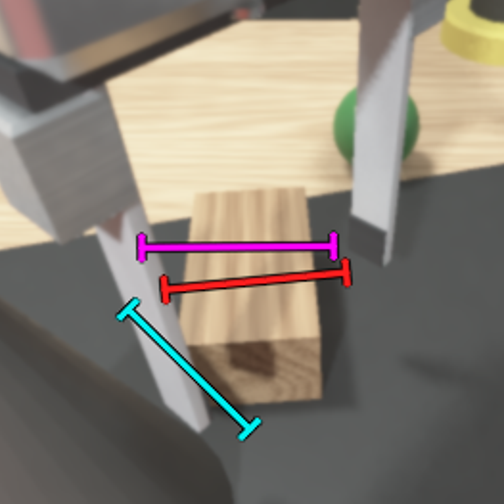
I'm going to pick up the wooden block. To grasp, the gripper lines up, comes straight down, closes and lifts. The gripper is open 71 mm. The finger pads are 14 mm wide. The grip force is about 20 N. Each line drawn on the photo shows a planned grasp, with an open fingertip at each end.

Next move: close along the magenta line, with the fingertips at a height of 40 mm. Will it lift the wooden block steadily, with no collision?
No.
